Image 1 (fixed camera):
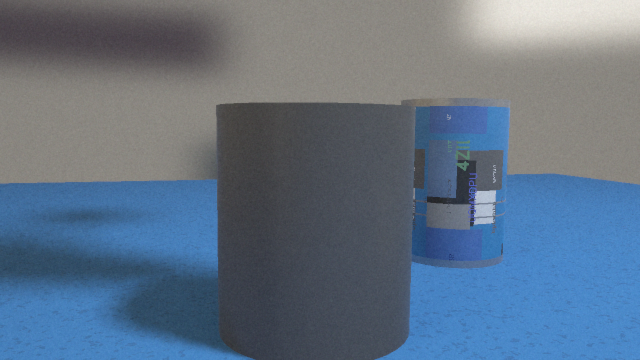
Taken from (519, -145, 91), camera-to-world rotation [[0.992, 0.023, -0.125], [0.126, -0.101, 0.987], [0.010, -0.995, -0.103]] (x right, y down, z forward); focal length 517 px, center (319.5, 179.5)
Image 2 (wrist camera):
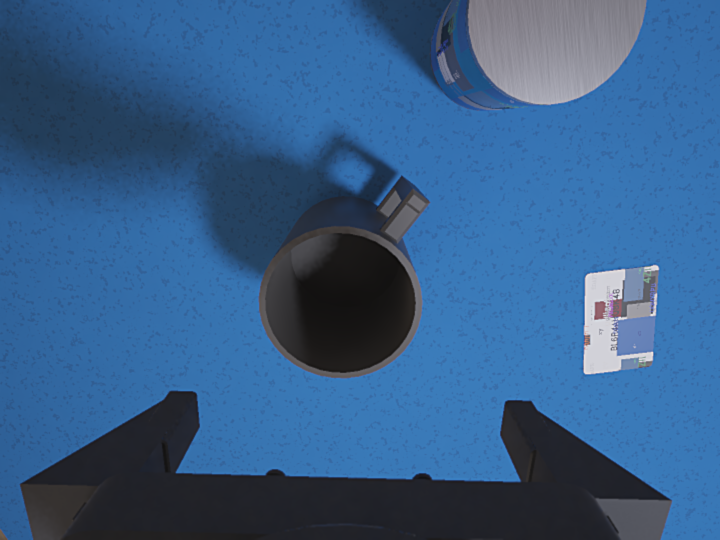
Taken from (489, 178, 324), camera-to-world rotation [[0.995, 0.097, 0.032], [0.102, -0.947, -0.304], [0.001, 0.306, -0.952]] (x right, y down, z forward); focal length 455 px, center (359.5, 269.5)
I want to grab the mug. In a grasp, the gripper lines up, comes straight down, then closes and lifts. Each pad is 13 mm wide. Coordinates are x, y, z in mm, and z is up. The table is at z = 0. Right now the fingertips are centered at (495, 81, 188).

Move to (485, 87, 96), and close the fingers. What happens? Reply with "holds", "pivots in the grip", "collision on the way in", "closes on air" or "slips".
holds

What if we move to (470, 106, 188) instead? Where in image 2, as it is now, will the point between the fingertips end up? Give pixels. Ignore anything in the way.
(282, 342)

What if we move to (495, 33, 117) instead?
(344, 409)

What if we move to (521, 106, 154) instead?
(421, 316)

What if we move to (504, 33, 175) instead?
(361, 494)

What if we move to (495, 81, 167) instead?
(351, 382)

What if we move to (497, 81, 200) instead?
(355, 436)

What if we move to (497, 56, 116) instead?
(352, 370)

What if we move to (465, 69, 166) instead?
(272, 400)
